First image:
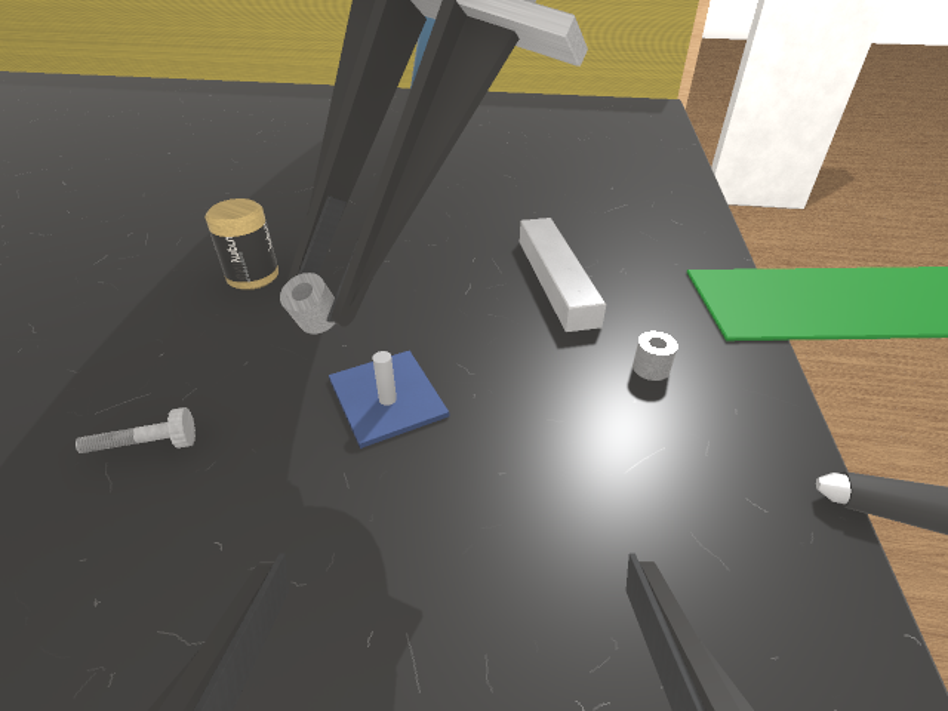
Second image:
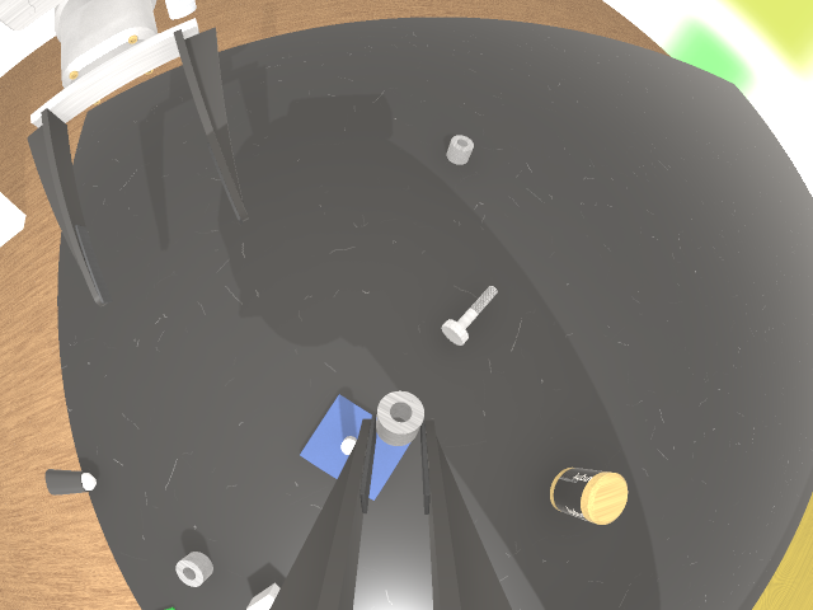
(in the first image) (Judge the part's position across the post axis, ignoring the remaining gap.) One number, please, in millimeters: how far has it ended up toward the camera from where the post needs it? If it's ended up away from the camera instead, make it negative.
-7 mm
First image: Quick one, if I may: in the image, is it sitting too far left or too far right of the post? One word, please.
left
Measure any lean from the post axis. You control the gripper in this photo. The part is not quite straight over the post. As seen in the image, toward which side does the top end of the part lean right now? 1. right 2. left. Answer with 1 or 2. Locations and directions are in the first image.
2
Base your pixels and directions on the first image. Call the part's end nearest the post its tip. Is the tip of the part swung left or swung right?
It's swung right.
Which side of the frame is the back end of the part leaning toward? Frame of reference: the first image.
Left
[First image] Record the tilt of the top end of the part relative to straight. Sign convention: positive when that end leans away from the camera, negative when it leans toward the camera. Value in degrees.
-15.2°
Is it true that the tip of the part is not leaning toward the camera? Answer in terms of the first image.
Yes
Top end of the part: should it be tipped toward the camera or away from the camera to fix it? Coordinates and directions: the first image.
away
